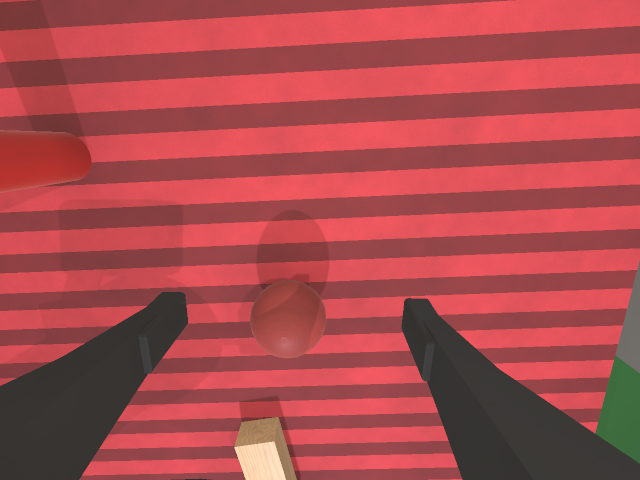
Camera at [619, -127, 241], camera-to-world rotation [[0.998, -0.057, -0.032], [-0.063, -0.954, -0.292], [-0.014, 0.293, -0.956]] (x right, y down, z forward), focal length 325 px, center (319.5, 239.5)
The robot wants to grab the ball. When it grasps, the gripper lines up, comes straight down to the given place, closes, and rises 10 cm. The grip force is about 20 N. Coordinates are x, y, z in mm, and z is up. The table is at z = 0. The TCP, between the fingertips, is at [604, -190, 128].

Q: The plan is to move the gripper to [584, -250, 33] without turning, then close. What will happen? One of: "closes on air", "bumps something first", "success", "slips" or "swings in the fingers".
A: success
